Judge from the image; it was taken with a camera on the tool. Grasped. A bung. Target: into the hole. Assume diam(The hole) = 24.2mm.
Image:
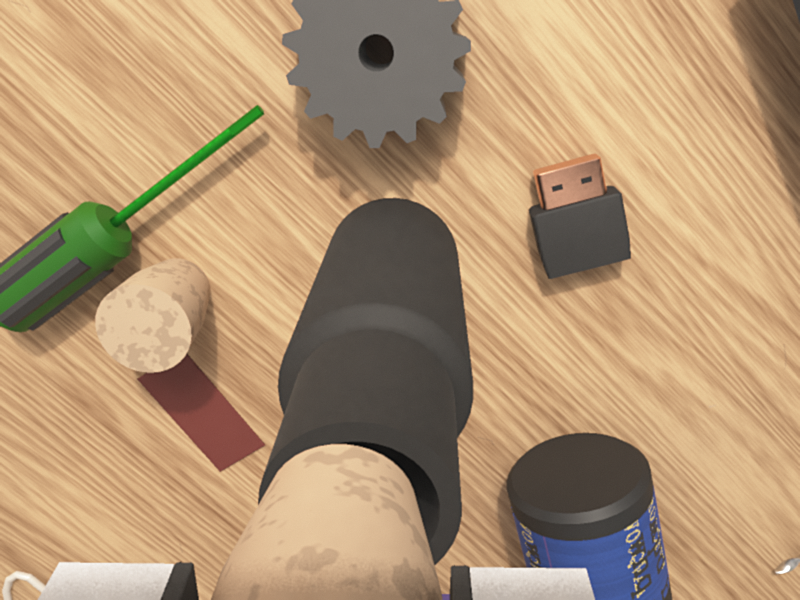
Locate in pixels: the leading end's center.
[342, 505]
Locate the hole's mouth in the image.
[359, 510]
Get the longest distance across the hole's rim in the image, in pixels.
160 px
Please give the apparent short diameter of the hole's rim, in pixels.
130 px
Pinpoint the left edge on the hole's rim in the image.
[280, 498]
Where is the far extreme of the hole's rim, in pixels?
[349, 572]
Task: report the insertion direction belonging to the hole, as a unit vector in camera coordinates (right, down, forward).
[0.04, -0.38, 0.93]
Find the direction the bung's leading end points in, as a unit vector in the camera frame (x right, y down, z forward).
[0.01, -0.42, 0.91]
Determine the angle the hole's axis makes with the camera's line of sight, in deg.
38 degrees
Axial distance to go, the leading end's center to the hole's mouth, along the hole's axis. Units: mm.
15 mm
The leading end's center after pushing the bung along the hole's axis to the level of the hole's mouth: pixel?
[353, 439]
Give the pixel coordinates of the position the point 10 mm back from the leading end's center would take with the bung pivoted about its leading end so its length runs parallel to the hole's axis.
[332, 561]
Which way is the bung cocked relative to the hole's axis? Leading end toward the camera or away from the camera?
Toward
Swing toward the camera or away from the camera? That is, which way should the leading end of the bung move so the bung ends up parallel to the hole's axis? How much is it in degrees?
Away, 3 degrees
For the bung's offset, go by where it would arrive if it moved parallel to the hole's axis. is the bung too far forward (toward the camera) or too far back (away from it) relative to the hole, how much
too far forward, 12 mm
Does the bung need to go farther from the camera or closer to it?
Farther from the camera, by 12 mm.
